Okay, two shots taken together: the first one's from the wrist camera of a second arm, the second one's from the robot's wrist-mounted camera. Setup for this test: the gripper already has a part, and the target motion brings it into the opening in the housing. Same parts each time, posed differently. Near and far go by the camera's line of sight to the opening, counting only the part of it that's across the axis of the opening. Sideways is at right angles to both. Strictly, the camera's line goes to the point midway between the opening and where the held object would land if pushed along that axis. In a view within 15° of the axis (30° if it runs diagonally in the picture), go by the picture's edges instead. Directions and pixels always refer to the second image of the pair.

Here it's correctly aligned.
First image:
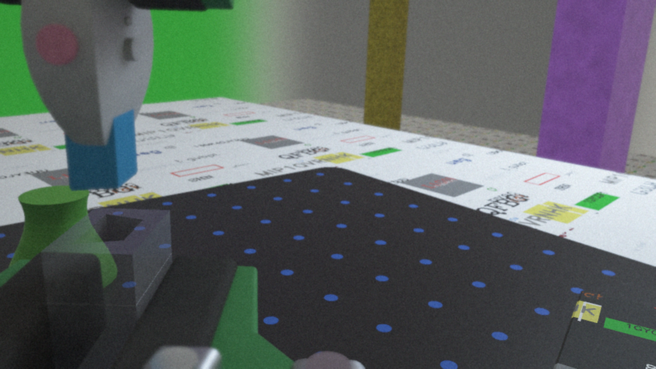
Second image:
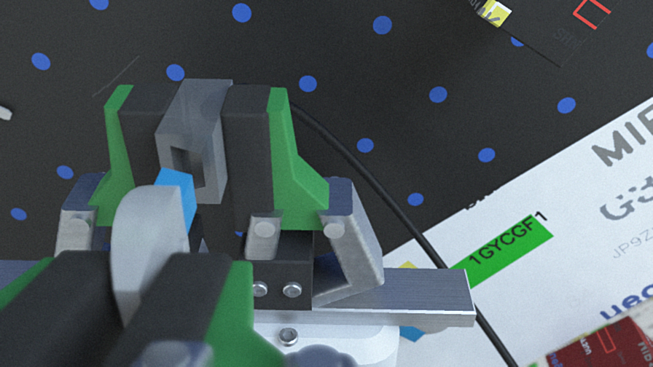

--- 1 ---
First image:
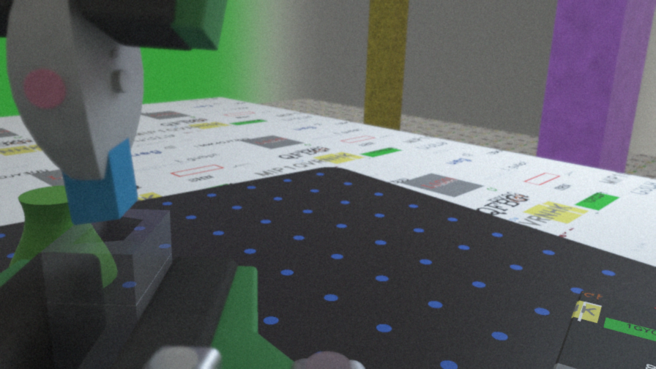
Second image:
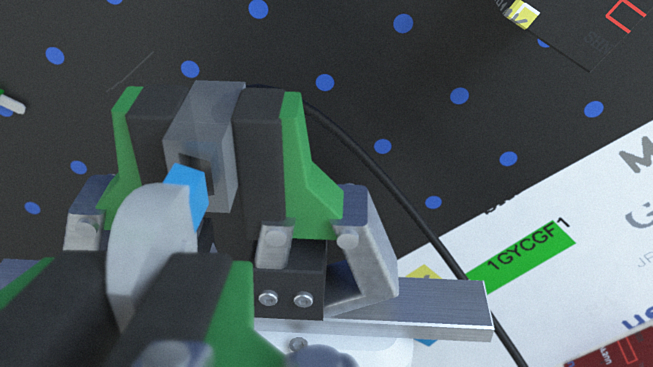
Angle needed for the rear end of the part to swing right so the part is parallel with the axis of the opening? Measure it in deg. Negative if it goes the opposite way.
+3
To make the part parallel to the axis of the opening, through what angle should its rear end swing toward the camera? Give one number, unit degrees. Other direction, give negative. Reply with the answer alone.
+4
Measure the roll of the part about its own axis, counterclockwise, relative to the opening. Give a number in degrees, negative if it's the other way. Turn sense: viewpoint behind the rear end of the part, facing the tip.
0
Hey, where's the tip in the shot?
(193, 186)
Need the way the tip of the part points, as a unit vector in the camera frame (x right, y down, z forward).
[0.13, -0.60, 0.79]

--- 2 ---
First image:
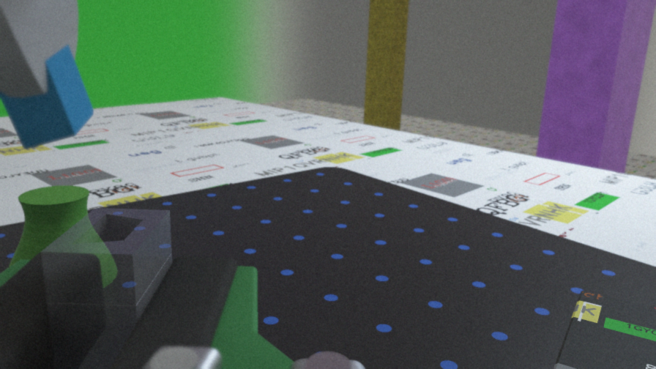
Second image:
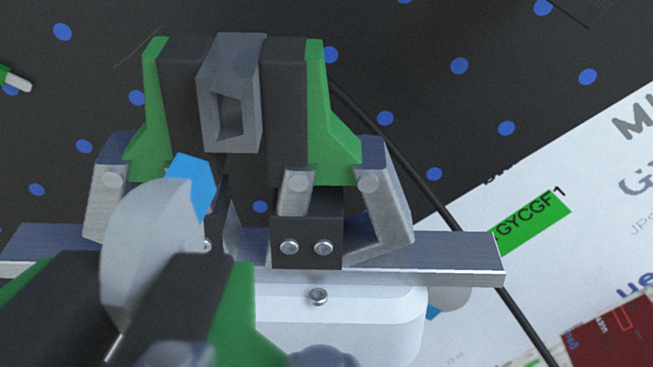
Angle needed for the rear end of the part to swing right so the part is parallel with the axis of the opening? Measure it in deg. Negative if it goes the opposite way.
+6
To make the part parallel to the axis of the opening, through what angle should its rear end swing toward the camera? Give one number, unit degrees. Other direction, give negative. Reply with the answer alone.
+15
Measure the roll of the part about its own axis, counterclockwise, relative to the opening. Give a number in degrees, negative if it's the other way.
+3
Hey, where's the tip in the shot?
(199, 174)
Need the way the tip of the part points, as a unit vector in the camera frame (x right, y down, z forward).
[0.21, -0.71, 0.67]

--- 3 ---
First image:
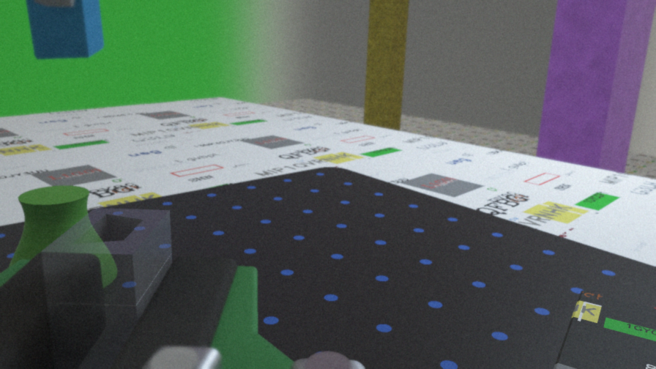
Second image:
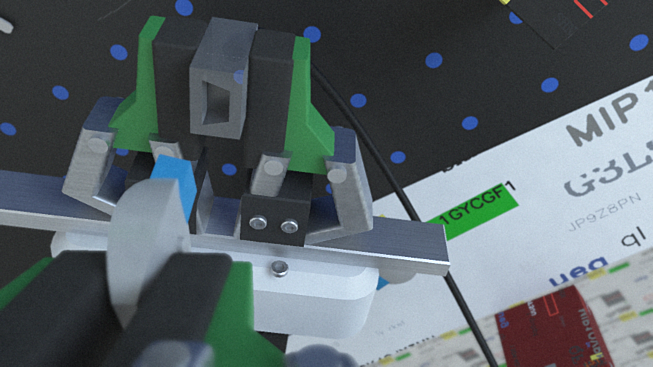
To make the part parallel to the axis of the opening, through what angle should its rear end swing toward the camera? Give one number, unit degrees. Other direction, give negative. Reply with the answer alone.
+5
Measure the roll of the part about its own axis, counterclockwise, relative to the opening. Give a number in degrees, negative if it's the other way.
+7
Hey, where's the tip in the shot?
(179, 174)
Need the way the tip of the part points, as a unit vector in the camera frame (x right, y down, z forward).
[0.04, -0.70, 0.71]

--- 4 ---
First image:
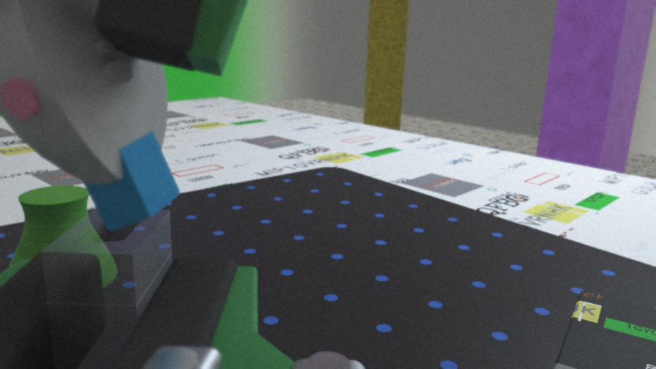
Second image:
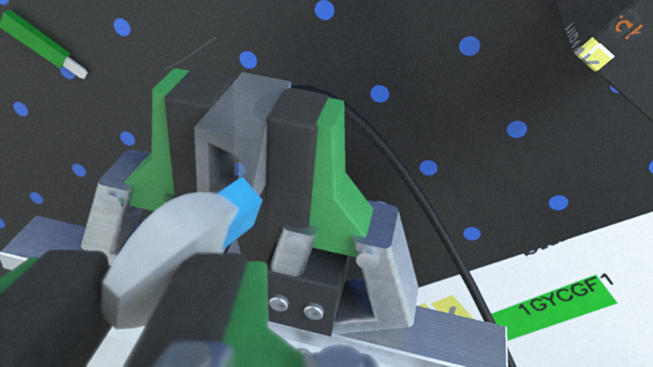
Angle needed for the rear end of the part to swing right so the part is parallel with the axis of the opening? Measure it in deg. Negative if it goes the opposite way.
+18
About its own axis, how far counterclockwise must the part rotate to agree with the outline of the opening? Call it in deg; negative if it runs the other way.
+16
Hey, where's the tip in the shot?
(247, 203)
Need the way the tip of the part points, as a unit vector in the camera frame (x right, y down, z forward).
[0.56, -0.46, 0.69]
